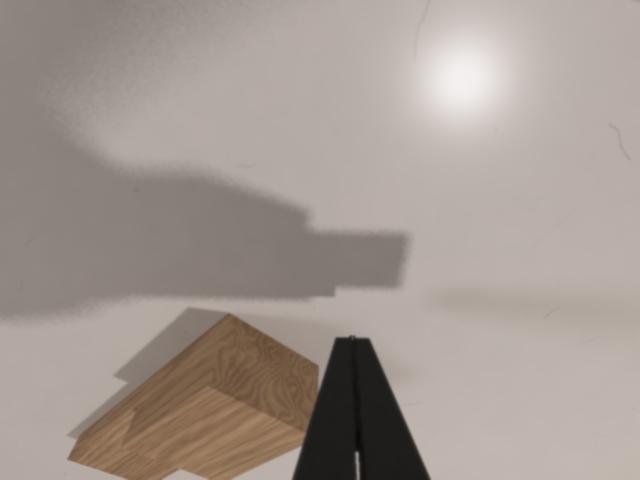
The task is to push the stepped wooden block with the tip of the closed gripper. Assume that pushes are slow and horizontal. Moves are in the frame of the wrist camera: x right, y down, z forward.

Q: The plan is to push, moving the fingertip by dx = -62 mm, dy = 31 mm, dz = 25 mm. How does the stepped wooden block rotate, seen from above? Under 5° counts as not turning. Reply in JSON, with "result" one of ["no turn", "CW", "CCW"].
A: {"result": "CCW"}
